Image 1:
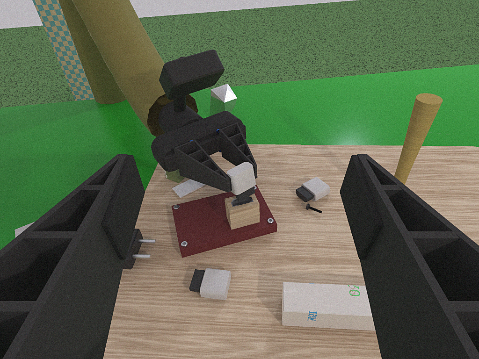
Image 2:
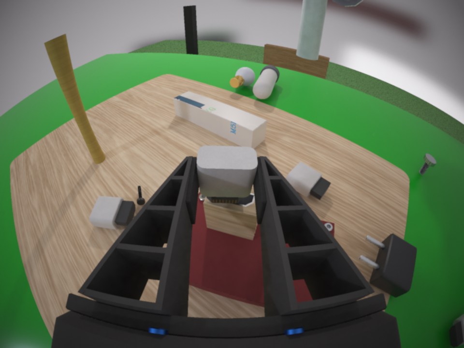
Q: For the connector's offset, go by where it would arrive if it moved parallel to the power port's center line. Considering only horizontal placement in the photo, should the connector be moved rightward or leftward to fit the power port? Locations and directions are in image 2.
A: It should be moved rightward.
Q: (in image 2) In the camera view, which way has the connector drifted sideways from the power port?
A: To the left
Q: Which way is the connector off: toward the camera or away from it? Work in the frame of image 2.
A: Toward the camera, 2.2 mm.
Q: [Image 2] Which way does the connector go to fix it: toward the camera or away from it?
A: Away from the camera, 2.2 mm.
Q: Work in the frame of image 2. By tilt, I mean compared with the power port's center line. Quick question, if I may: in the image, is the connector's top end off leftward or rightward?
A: It is off 2.6° rightward.
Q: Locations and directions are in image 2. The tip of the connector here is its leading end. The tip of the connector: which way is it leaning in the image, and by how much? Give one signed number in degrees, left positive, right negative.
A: 2.6°
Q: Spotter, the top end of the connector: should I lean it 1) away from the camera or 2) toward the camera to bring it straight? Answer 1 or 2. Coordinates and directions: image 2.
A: 1
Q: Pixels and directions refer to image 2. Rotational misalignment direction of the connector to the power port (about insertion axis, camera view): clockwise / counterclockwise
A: counterclockwise
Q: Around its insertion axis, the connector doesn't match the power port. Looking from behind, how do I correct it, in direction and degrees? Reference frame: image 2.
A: Clockwise by 18.0°
